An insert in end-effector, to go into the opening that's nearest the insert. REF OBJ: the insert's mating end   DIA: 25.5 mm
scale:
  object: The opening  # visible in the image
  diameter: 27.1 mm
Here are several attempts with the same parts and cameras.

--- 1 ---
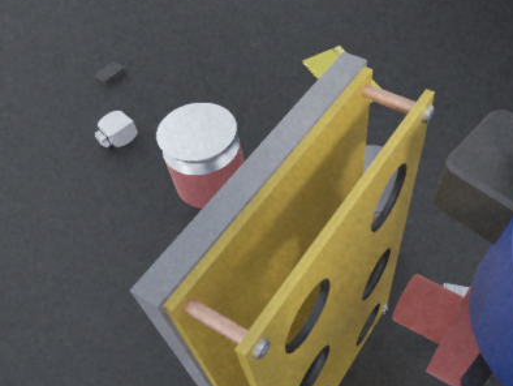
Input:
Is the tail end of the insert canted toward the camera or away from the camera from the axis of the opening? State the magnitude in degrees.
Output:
0°
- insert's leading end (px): (404, 296)
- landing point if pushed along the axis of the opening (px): (375, 281)

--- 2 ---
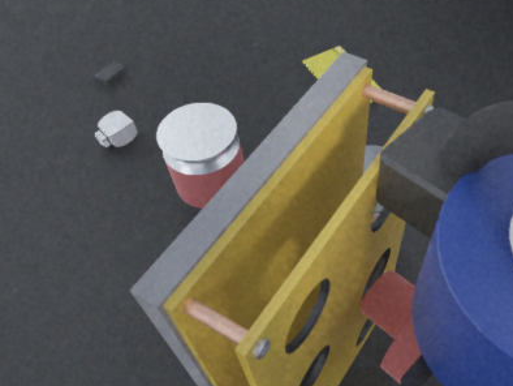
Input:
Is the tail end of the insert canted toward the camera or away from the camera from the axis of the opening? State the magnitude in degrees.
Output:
toward, 5°
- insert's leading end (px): (376, 290)
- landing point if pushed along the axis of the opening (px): (369, 287)

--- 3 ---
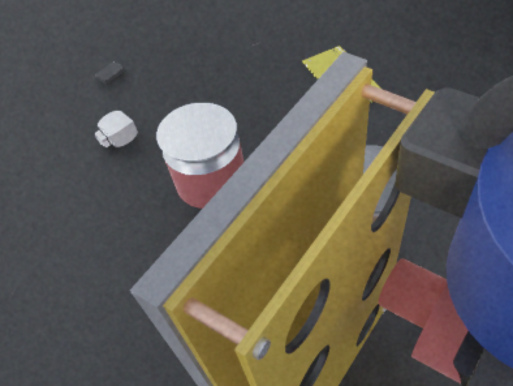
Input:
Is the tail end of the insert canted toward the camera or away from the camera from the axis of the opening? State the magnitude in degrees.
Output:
0°
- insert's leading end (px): (390, 281)
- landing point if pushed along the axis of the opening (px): (376, 274)

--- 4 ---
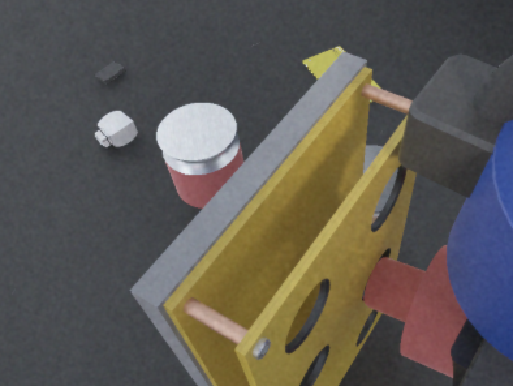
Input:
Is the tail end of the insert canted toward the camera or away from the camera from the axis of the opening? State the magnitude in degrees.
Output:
toward, 6°
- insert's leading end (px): (375, 281)
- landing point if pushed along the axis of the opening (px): (372, 279)

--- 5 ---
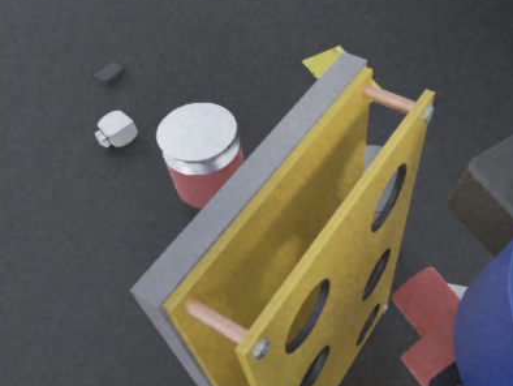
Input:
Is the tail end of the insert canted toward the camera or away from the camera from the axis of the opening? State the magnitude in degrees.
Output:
toward, 3°
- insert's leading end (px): (411, 282)
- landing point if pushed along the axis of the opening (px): (382, 268)

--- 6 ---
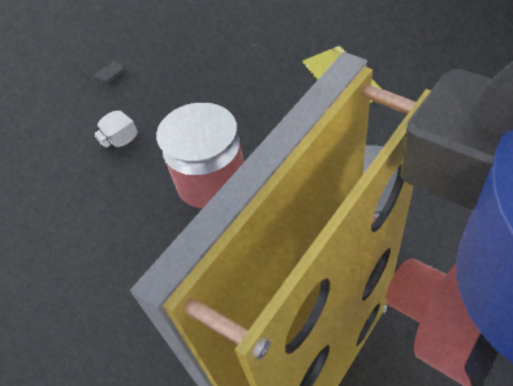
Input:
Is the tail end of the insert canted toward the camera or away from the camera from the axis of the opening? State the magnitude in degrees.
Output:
toward, 13°
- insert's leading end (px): (400, 281)
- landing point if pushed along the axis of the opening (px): (378, 270)

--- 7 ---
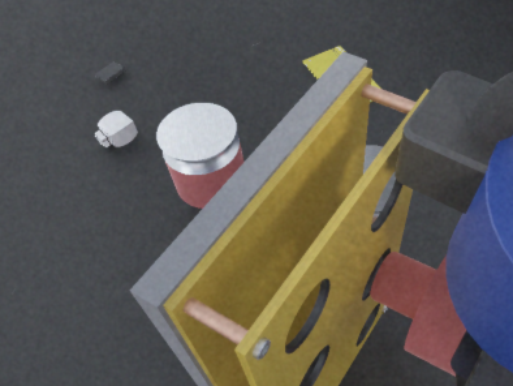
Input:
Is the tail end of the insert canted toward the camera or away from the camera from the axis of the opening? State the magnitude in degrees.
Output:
toward, 3°
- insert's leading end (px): (382, 274)
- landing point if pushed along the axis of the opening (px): (376, 271)

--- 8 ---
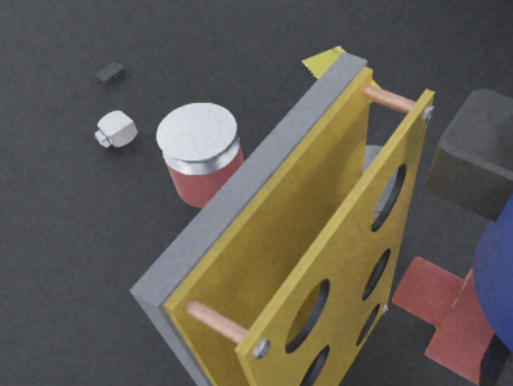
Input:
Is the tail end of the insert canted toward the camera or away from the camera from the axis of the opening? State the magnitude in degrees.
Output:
away, 3°
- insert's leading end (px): (404, 278)
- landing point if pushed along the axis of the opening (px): (380, 267)
